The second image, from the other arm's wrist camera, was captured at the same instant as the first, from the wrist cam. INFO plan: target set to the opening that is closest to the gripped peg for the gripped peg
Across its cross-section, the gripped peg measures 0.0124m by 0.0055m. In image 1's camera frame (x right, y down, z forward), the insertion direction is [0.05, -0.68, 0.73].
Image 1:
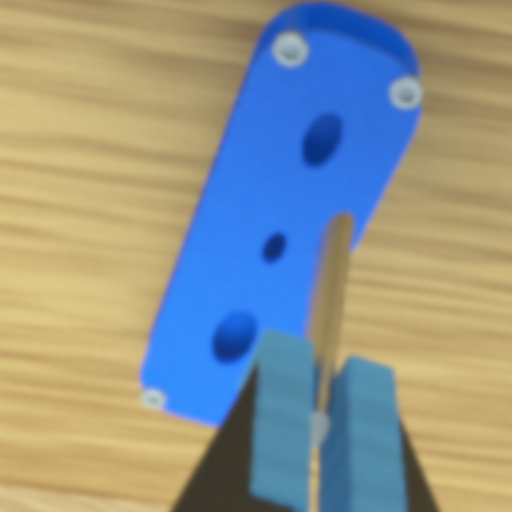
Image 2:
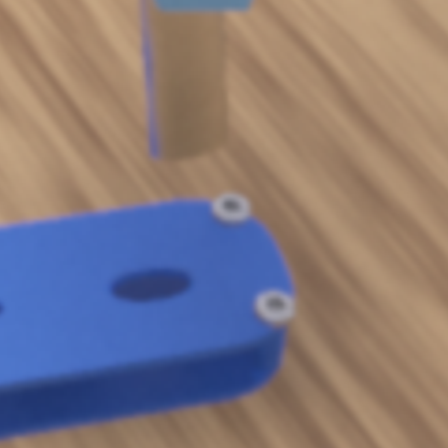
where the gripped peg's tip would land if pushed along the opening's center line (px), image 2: (173, 295)
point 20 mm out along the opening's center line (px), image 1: (316, 200)
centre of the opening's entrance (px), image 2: (151, 283)
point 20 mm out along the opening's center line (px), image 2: (159, 193)
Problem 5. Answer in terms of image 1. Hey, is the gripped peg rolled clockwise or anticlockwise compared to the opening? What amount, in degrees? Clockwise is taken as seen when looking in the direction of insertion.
1.0° clockwise
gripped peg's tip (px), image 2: (189, 145)
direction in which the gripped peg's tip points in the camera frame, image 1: [0.10, -0.75, 0.66]
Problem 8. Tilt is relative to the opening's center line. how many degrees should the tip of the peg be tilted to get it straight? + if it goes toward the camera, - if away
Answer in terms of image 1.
-6.3°
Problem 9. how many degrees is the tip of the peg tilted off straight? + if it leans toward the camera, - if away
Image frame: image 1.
+6.3°
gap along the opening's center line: 32.3 mm
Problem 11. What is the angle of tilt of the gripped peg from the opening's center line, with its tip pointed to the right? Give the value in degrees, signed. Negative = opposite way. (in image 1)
2.6
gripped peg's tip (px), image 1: (335, 234)
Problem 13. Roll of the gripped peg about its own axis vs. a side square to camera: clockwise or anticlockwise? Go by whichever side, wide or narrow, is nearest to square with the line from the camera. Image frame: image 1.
clockwise
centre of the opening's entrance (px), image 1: (321, 142)
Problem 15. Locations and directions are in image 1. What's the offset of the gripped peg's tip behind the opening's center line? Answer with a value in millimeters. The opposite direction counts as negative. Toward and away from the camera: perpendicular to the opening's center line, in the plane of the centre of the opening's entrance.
-1.7
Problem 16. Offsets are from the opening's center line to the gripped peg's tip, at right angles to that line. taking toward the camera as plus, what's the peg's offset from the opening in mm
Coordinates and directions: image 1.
+1.7 mm
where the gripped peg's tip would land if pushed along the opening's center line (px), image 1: (342, 137)
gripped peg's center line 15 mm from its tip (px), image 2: (185, 69)
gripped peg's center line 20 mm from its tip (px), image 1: (323, 316)
